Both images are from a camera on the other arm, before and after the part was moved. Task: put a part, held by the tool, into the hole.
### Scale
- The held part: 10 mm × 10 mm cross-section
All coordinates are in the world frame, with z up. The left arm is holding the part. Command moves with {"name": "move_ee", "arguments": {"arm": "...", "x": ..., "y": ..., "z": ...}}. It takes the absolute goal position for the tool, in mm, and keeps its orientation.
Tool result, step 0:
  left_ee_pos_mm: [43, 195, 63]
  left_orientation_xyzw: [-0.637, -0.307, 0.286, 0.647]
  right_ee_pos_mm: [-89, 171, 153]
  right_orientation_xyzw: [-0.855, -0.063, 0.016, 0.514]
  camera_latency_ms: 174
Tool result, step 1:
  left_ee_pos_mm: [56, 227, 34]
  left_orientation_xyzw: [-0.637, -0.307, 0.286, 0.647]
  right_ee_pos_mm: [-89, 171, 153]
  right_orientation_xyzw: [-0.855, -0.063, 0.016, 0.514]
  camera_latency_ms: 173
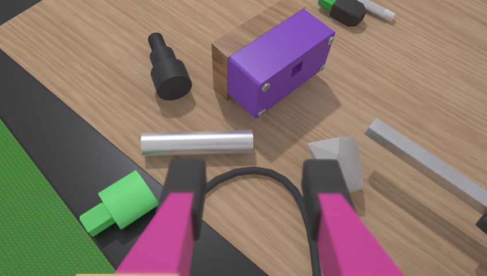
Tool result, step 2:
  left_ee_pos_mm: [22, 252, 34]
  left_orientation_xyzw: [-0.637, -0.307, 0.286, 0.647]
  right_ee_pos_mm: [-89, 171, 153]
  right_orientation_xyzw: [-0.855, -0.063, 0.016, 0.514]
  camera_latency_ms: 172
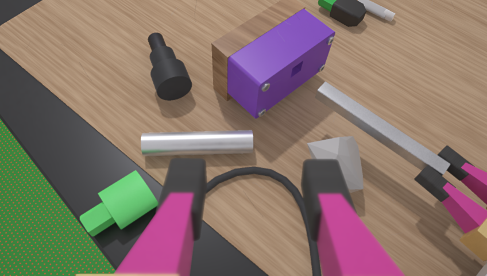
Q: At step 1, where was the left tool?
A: [56, 227, 34]
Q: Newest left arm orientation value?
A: [-0.637, -0.307, 0.286, 0.647]
